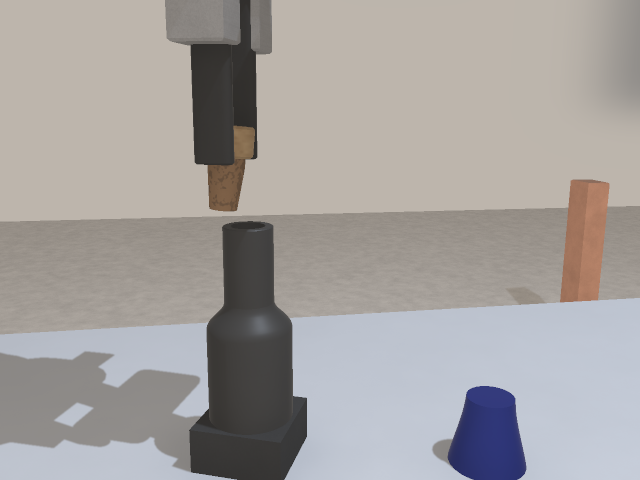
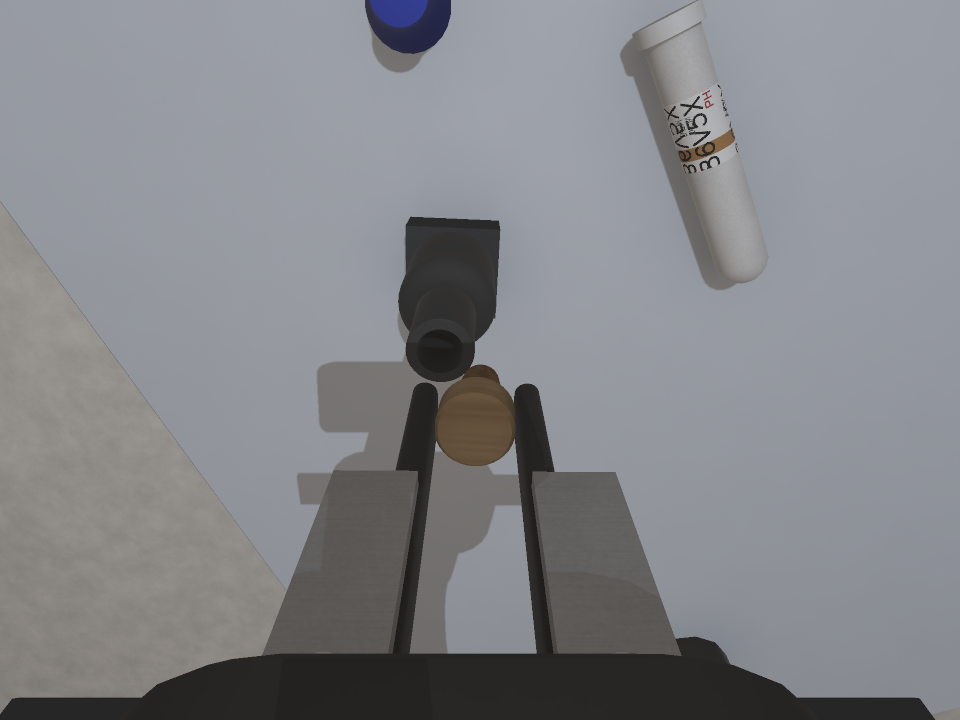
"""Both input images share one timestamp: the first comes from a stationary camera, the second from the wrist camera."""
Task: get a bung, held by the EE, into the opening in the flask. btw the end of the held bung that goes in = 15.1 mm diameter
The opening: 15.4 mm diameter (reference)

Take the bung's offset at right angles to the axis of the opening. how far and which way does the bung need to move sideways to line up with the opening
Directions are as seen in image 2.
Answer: 14 mm left
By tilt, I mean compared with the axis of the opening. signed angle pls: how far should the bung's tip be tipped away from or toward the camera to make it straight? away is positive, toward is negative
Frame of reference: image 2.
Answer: -5°
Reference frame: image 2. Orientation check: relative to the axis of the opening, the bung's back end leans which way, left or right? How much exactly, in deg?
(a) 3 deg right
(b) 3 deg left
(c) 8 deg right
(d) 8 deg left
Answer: b
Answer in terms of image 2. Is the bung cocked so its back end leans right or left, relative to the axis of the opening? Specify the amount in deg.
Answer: 3 deg left
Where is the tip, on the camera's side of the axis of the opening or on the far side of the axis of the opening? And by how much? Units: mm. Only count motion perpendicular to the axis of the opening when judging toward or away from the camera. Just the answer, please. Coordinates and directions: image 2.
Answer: 5 mm to the far side
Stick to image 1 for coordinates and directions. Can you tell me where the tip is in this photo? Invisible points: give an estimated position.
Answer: (223, 209)
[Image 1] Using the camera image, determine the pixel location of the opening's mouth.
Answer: (247, 225)
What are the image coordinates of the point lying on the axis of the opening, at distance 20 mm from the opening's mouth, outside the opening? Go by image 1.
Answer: (247, 180)
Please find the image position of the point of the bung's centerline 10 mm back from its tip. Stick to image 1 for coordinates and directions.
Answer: (224, 185)
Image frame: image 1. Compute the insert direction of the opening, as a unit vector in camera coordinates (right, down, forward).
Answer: [-0.01, 0.98, 0.20]
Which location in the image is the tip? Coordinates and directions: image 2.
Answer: (480, 381)
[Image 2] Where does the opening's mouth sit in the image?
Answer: (440, 351)
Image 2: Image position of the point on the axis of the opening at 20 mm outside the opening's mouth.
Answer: (435, 379)
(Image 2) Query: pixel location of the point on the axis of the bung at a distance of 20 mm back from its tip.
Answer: (477, 408)
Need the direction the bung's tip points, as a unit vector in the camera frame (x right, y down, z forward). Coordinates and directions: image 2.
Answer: [0.04, -0.34, 0.94]
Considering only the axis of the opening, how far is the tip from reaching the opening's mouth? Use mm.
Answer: 9 mm
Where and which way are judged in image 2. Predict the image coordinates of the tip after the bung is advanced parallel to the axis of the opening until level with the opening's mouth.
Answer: (480, 369)
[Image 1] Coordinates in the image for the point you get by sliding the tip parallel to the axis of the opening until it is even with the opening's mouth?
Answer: (223, 230)
